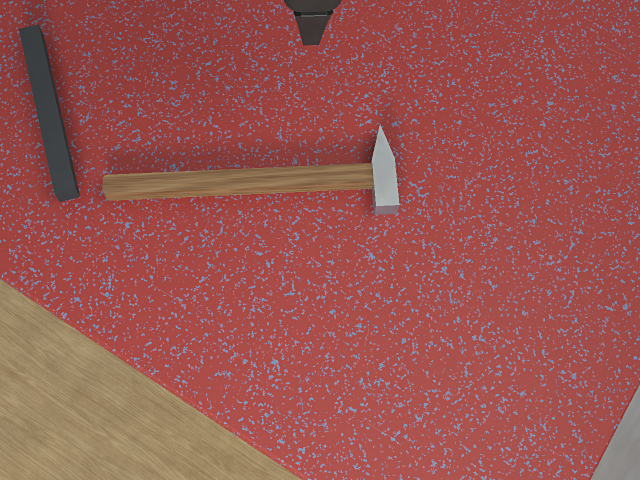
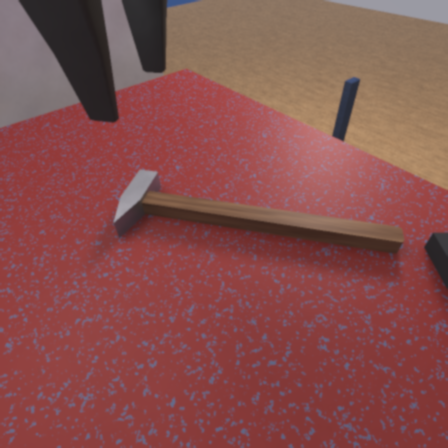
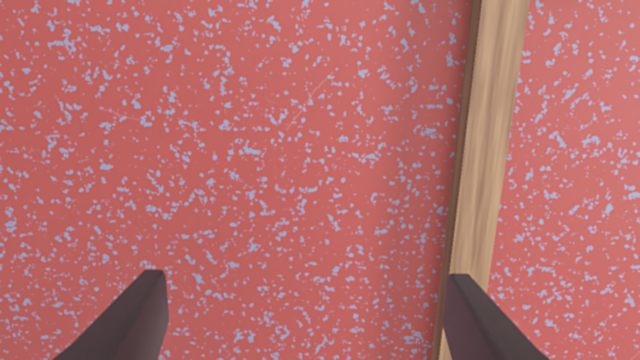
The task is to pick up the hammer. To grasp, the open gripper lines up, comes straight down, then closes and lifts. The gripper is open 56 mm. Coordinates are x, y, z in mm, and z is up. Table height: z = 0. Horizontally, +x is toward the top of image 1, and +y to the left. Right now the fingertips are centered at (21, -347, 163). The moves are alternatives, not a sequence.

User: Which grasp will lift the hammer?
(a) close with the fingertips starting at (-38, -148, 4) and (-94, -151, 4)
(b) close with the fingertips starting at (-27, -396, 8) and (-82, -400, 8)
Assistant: (b)

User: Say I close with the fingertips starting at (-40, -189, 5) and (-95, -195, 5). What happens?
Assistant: It swings in the fingers, since they grip too far from its center of mass.

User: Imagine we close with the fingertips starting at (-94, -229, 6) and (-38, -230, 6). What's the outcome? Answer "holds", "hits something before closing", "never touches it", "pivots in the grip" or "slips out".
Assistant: pivots in the grip

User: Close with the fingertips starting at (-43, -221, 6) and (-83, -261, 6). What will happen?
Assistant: It swings in the fingers, since they grip too far from its center of mass.

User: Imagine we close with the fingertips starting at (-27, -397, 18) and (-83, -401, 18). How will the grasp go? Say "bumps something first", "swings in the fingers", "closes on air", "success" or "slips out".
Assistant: closes on air
